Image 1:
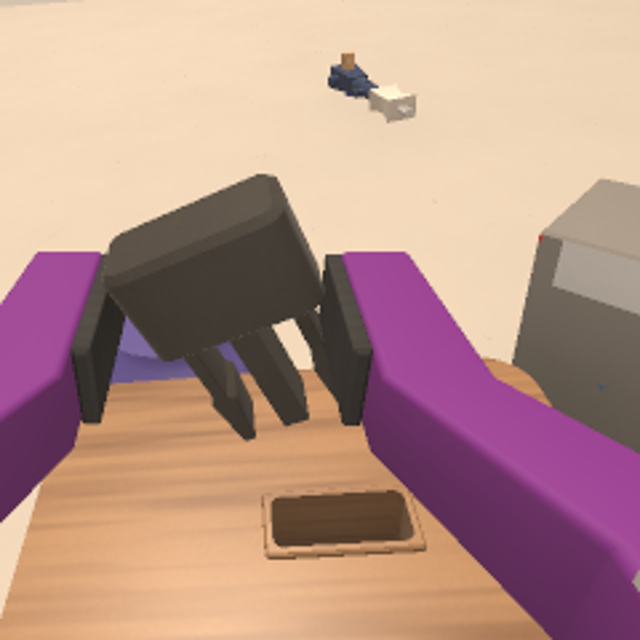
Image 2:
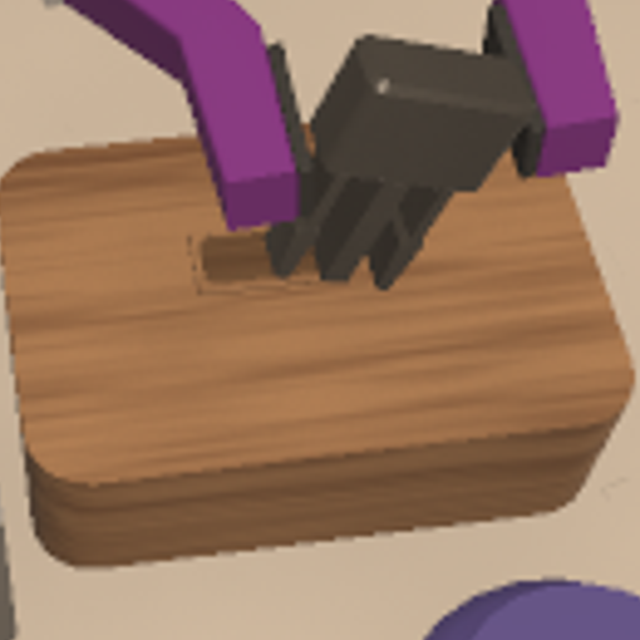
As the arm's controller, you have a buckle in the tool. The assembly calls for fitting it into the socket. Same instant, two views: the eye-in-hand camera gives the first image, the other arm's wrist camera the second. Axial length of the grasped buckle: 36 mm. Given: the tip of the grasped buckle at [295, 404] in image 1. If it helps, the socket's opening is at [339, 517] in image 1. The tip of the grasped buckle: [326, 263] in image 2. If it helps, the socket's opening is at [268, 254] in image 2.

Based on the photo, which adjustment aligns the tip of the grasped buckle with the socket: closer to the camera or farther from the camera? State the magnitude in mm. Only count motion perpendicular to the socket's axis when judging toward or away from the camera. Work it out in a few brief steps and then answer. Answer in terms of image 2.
Image 2: tip at [326, 263], socket at [268, 254]
Image 1: tip at [295, 404], socket at [339, 517]
Let g be the gap along the axis, d the offset away from image 2's camera, and s the offset to the right in image 2
s ≈ 8.3 mm
In image 2 it looks -0.3 mm out along the axis: 0.58 g + 0.81 d - 0.02 s = -0.3
In image 1 it looks 15.5 mm out along the axis: 0.58 g - 0.81 d + 0.13 s = 15.5
Solving: g = 12.3 mm, d = -9.0 mm
Final answer: farther, 9.0 mm
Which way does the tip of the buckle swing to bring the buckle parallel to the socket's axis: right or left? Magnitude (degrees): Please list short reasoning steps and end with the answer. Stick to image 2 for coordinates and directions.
Tip at [326, 263]
30 mm back along its center line: [425, 106]
If it were straight, that would be at [353, 123]
The difference has a component of 70.1 px right
At about 8.18 px/mm, that's 70.1 / 8.18 = 8.6 mm
Its top leans asin(8.6 / 30) = 17° that way, so its tip points left
Final answer: right, 17°
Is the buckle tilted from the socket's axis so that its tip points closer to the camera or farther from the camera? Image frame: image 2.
closer
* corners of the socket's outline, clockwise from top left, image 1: [269, 497], [402, 489], [417, 539], [273, 547]
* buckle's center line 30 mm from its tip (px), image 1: [208, 262]
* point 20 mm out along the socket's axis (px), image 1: [340, 421]
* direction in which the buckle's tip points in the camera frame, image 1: [0.43, 0.69, 0.58]
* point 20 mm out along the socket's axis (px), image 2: [280, 169]
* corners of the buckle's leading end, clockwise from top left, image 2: [263, 236], [375, 249], [389, 291], [275, 278]
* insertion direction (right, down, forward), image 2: [0.01, 0.53, 0.85]
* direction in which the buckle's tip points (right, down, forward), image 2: [-0.31, 0.62, 0.72]
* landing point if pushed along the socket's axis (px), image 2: [316, 313]
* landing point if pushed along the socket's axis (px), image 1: [298, 459]
